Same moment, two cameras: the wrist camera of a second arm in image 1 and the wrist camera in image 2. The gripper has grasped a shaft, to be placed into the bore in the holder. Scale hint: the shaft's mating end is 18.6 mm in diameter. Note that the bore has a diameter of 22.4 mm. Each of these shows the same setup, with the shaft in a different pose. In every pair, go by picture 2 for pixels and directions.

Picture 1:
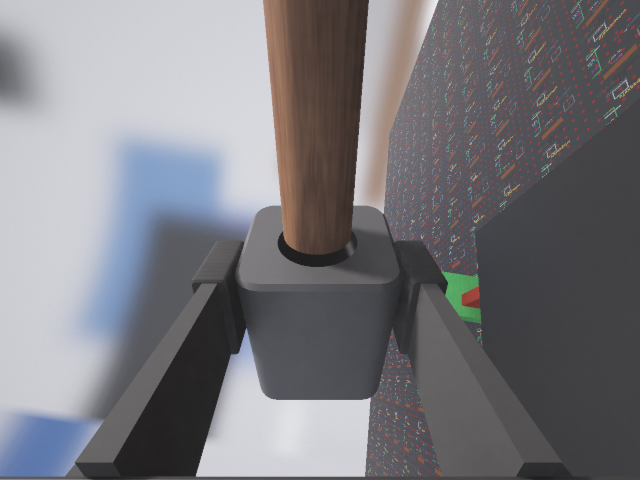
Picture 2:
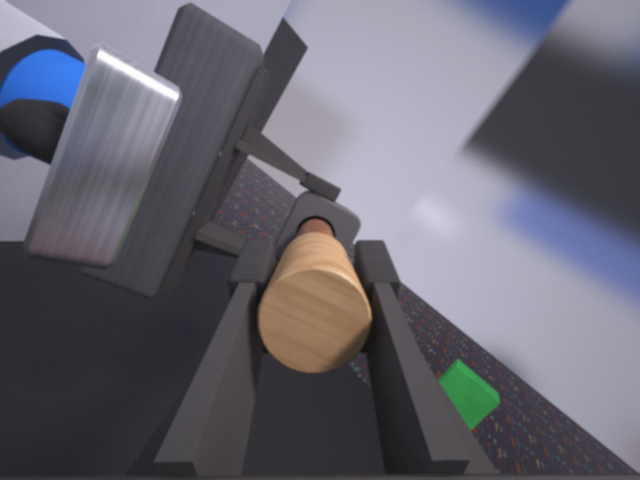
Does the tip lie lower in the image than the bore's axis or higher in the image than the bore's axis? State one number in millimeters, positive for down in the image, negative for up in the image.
0
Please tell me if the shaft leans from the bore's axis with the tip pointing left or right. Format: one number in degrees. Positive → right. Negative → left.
0
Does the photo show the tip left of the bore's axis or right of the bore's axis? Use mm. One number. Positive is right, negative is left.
0

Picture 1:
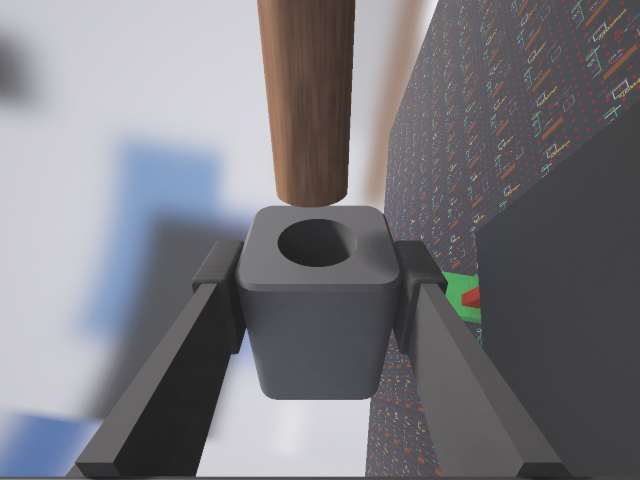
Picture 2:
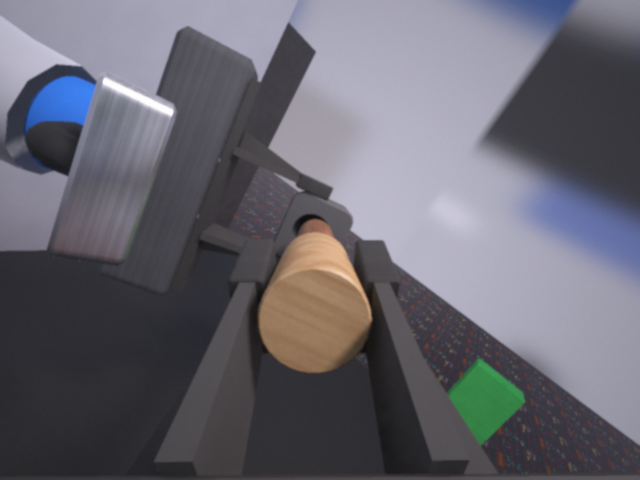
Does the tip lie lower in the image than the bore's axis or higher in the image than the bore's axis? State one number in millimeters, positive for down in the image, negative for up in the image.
0
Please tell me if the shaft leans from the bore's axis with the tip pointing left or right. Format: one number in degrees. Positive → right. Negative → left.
-3
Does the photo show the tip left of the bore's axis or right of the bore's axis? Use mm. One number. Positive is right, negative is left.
3
